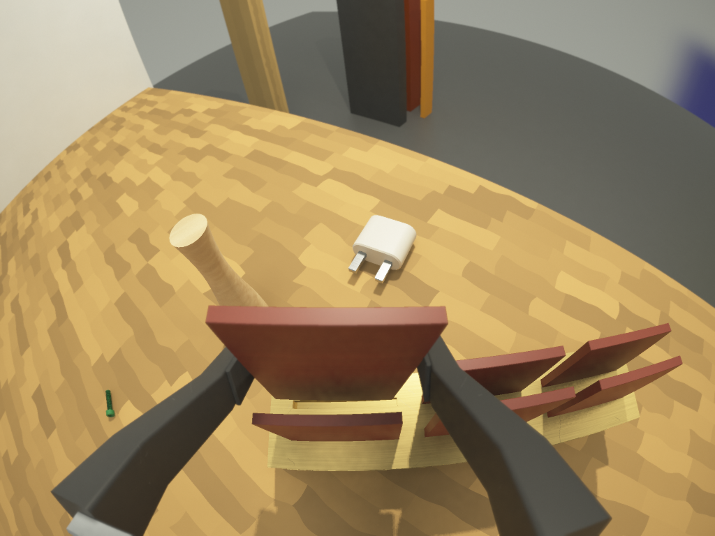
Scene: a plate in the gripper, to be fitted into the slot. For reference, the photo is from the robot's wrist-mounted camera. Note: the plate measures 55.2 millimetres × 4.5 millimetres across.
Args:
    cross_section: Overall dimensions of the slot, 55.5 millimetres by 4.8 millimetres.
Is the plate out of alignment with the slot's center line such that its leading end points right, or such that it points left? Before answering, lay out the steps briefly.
Leading end at (333, 396)
50 mm back along its center line: (330, 367)
If it were straight, that would be at (310, 361)
The difference has a component of 19.9 px right
At about 2.94 px/mm, that's 19.9 / 2.94 = 6.8 mm
Its rear end leans asin(6.8 / 50) = 8° that way, so its leading end points left
Answer: Left
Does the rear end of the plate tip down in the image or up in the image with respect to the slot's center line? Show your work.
Leading end at (333, 396)
50 mm back along its center line: (330, 367)
If it were straight, that would be at (310, 361)
The difference has a component of 5.4 px down in the image
At about 2.81 px/mm, that's 5.4 / 2.81 = 1.9 mm
Its rear end leans asin(1.9 / 50) = 2° that way, so its leading end points up in the image
Answer: Down
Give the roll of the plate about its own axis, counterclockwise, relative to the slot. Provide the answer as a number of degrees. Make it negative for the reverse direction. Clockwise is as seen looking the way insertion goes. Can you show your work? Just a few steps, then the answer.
Across its leading end, its midline runs from (276, 394) to (392, 394)
Matched to the slot, that would run from (276, 394) to (392, 395)
So it's rolled about 0°
Answer: 0
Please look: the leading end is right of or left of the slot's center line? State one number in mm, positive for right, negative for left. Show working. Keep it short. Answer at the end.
Leading end at (333, 396), slot at (344, 404)
Gap along the axis ≈ 19.2 mm
Pushed straight in, it lands at (339, 404)
Its miss has a component of 4.3 px left
Scale that way ≈ 1.9 px/mm
Offset = 4.3 / 1.9 = 2.3 mm
Answer: -2.3
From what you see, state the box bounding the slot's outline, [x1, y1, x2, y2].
[292, 397, 397, 408]
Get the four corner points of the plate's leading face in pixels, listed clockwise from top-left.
(276, 390), (391, 390), (392, 399), (275, 399)
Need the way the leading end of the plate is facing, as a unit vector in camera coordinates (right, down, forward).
[-0.04, 0.54, 0.84]
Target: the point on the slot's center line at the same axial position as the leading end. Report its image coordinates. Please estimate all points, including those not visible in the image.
(338, 396)
